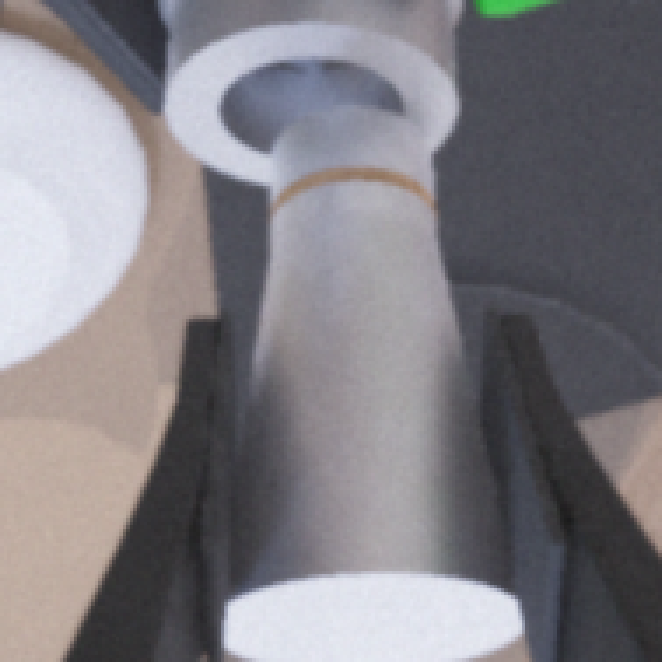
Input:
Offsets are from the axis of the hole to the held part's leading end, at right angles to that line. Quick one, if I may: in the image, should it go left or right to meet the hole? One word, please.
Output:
left

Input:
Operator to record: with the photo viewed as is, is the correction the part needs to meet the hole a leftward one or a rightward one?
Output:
Leftward

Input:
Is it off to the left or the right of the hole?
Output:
right

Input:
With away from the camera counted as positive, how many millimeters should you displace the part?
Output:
-7.0 mm

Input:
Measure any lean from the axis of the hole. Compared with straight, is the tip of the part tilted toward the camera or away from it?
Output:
The tip is tilted 3° away from the camera.

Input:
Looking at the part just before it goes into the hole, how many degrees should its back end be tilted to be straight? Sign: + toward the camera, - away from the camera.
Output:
-3°
